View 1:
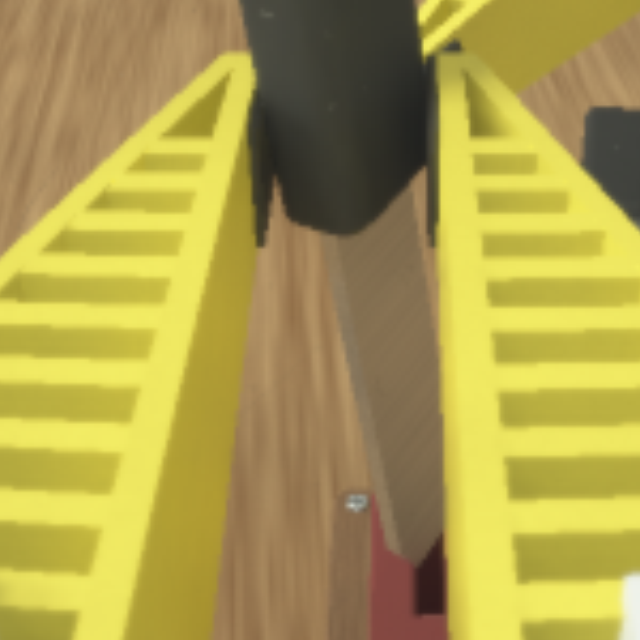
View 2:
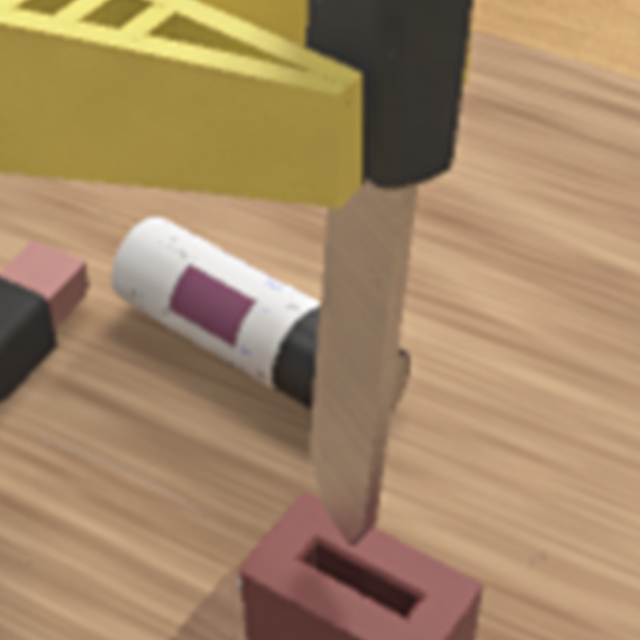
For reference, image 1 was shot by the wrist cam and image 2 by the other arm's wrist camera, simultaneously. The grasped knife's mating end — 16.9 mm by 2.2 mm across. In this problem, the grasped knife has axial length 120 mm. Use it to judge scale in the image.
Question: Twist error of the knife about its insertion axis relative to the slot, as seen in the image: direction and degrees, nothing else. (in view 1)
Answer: clockwise 29.9°
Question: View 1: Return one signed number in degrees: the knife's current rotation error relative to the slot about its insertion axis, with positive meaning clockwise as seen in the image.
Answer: 29.9
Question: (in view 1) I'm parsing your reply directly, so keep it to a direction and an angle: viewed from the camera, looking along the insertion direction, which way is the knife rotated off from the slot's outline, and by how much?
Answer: clockwise 29.9°
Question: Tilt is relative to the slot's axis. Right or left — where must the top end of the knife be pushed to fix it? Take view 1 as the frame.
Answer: It must be pushed to the right.
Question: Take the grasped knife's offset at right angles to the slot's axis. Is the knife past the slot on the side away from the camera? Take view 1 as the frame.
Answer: No
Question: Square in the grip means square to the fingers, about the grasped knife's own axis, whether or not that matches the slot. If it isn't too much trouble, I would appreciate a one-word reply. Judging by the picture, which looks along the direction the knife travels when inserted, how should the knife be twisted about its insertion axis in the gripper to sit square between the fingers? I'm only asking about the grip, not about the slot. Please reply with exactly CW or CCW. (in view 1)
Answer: CCW
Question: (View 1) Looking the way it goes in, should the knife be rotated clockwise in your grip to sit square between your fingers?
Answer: No
